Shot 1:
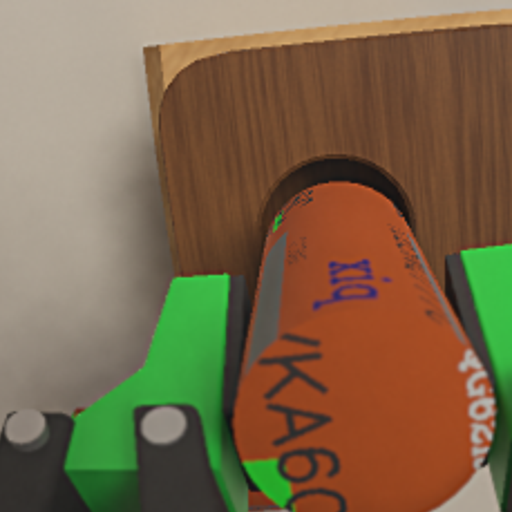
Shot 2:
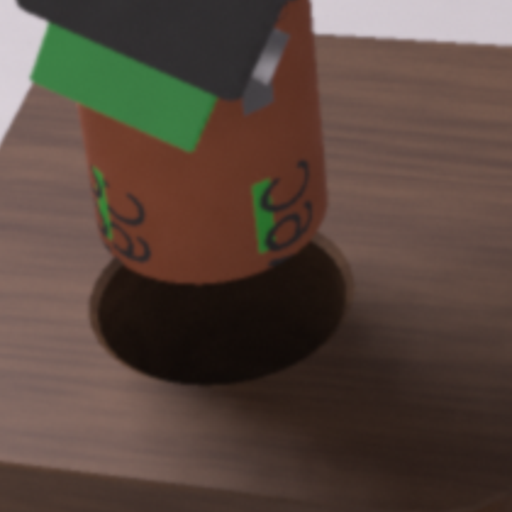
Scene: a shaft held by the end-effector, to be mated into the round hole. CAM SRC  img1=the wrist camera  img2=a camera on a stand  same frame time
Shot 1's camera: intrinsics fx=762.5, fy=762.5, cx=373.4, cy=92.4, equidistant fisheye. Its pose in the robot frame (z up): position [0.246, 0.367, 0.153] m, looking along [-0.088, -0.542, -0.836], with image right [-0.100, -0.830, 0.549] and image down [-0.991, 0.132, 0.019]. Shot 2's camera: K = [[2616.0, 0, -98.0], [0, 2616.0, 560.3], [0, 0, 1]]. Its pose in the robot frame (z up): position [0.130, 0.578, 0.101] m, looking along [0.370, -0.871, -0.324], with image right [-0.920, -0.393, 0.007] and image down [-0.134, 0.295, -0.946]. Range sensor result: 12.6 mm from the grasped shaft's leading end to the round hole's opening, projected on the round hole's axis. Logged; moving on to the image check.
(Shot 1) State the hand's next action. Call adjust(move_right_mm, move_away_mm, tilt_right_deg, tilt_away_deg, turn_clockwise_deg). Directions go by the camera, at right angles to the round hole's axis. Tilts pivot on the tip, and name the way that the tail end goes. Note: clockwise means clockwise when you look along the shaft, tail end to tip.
adjust(0.0, -0.3, 0, 0, 0)

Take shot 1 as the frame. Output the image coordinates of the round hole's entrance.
(336, 233)

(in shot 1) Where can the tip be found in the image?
(339, 254)

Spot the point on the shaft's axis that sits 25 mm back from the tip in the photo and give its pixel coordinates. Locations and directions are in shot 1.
(347, 306)

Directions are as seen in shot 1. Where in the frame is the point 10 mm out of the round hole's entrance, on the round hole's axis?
(338, 248)

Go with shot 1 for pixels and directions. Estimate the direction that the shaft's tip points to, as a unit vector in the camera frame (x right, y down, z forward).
[-0.09, -0.08, 0.99]

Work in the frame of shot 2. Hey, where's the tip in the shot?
(211, 208)

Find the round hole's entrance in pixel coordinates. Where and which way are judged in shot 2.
(220, 296)

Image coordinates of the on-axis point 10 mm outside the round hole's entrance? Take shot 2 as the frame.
(211, 226)

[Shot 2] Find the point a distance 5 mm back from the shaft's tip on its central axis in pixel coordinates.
(207, 171)

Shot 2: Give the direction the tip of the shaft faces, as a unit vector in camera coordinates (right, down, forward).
[0.18, 0.69, 0.70]

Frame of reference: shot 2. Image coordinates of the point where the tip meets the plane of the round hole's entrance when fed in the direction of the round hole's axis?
(222, 296)

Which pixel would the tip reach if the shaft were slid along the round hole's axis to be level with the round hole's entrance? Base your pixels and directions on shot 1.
(336, 234)
